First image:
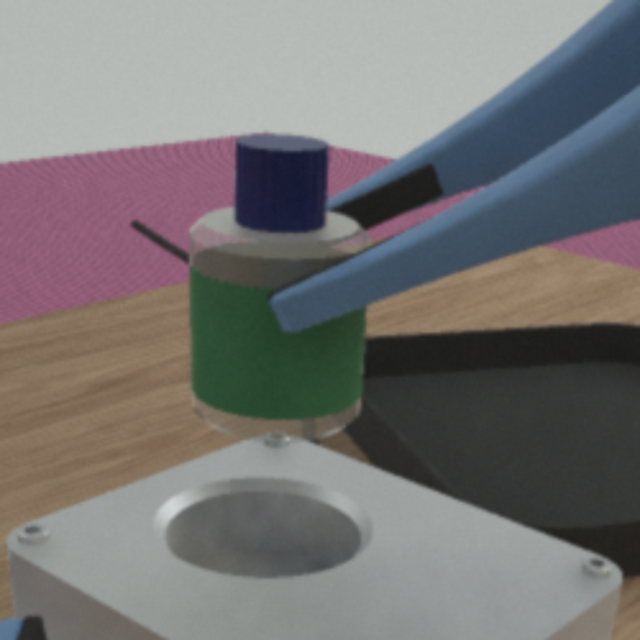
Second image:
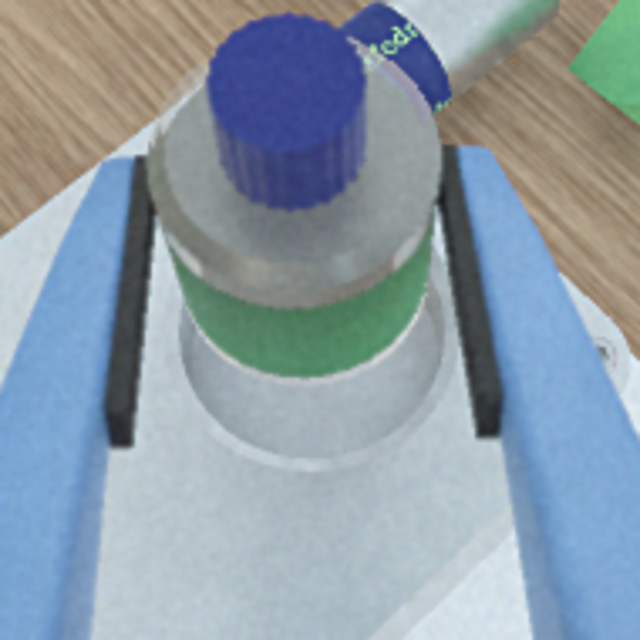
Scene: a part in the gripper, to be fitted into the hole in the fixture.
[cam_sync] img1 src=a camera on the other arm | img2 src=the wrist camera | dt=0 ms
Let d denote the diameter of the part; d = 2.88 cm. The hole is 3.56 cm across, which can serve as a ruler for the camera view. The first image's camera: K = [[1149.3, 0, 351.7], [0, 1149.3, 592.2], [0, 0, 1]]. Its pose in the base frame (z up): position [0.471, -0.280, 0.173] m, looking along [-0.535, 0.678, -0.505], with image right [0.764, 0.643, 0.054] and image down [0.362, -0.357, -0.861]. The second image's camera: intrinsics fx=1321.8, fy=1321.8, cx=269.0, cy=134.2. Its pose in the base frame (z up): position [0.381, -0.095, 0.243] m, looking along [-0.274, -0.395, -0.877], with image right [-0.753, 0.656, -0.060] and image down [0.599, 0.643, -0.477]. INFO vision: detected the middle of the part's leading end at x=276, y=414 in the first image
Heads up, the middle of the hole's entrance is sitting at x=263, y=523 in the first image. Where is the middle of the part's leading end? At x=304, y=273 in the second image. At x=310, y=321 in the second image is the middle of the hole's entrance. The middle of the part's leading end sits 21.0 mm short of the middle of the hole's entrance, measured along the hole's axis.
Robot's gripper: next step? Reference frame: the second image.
It's lined up and straight, so guide it straight in.

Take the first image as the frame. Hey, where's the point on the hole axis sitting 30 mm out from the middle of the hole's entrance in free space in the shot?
x=266, y=364

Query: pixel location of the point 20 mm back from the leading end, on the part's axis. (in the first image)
x=278, y=299

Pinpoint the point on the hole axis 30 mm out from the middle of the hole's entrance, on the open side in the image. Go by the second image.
x=301, y=227

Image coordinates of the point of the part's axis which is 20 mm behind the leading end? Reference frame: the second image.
x=297, y=199

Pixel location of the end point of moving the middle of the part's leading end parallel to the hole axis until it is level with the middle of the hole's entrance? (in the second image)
x=310, y=334

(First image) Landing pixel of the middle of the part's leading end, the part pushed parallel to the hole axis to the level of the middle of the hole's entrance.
x=273, y=523

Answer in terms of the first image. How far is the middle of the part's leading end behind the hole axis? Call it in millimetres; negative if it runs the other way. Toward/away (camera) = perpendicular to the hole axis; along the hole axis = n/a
0

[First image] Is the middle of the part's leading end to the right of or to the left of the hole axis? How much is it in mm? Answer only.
2 mm right
